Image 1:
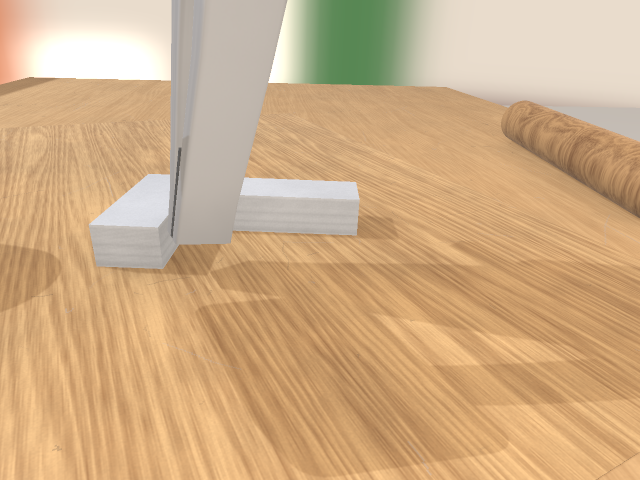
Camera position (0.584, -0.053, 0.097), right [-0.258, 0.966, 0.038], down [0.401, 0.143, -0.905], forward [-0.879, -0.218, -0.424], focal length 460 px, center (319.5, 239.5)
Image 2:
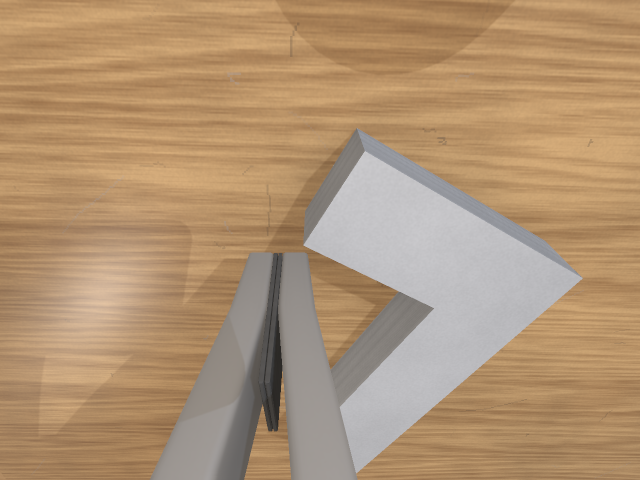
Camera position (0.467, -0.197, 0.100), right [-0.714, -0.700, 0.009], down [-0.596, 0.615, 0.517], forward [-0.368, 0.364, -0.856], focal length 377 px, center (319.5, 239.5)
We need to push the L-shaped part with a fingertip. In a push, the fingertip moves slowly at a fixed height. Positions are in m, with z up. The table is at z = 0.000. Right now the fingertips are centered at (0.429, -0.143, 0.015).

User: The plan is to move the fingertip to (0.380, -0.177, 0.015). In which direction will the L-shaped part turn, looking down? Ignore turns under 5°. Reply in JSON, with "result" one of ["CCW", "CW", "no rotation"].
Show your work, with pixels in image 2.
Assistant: The push goes from (280, 281) to (481, 307).
In image 2, it goes mostly right.
The center of mass is at (404, 327). Projected to the push's height, it's at (407, 340).
The push's line passes above the center of mass.
Pushing right, above the center of mass, turns it clockwise.
Answer: {"result": "CW"}

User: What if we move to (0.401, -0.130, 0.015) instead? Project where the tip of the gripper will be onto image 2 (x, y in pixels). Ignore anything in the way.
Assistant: (317, 352)

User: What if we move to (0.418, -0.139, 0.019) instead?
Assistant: (299, 319)
